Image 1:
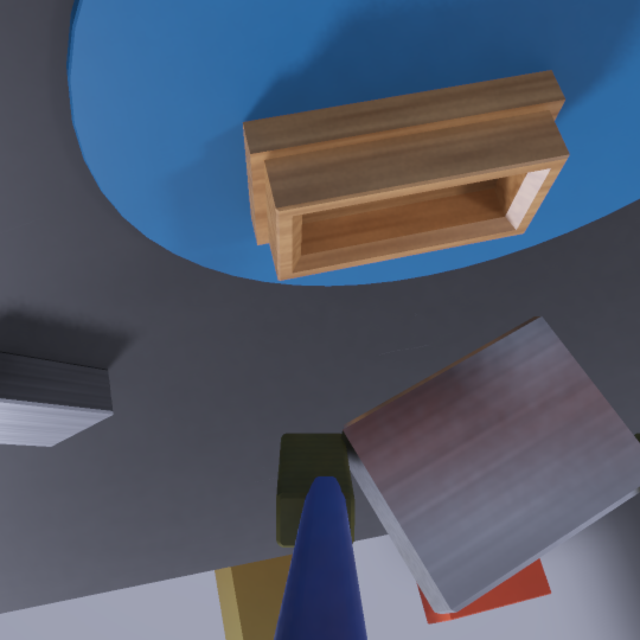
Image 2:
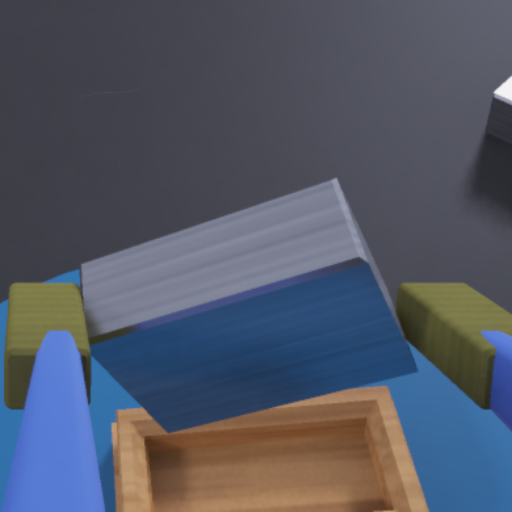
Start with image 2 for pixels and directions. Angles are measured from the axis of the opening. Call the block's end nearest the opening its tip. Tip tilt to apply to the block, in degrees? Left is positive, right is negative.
+17°
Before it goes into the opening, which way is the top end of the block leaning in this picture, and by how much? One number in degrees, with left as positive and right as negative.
17°
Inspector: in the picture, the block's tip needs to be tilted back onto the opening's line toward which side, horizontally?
Left
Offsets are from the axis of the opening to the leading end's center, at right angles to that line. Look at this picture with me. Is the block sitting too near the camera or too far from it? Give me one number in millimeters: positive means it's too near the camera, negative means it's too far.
-3.8 mm
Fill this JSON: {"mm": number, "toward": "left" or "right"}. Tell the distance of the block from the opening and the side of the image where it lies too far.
{"mm": 3.2, "toward": "right"}
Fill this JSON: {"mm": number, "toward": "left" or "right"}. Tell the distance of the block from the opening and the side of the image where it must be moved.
{"mm": 3.2, "toward": "left"}
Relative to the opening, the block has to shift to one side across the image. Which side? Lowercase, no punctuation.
left
